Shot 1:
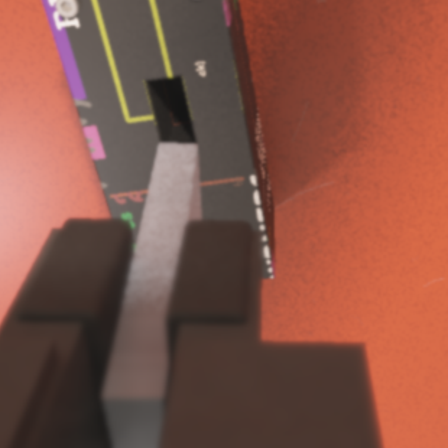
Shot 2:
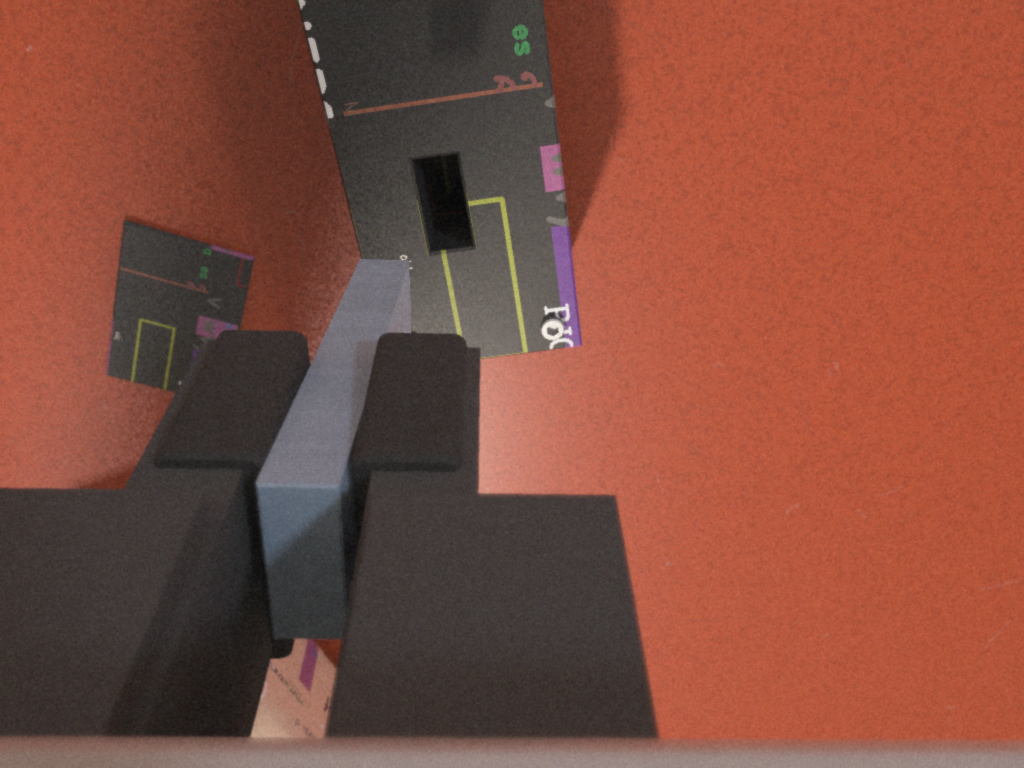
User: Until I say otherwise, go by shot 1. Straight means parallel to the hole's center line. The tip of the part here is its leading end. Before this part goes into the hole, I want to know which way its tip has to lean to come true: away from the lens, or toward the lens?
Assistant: Away from the lens

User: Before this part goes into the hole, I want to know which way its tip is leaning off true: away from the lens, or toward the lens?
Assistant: Toward the lens

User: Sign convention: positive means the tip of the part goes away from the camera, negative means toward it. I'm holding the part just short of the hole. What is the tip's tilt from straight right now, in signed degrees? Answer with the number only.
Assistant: -6

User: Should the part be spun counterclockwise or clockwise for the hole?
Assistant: Counterclockwise

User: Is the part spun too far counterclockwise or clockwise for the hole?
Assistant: Clockwise

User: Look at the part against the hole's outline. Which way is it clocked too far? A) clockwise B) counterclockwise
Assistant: A

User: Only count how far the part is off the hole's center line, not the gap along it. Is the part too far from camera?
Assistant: No

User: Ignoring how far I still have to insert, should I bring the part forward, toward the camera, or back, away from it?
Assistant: I should bring it back.

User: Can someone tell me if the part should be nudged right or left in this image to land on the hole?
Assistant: It should be nudged left.

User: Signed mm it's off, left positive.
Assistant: -5.7 mm

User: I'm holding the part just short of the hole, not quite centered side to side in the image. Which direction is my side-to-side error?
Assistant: Rightward.

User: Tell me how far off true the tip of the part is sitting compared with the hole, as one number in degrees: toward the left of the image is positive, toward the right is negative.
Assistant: 3°

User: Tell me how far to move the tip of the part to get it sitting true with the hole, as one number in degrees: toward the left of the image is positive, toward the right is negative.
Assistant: -3°
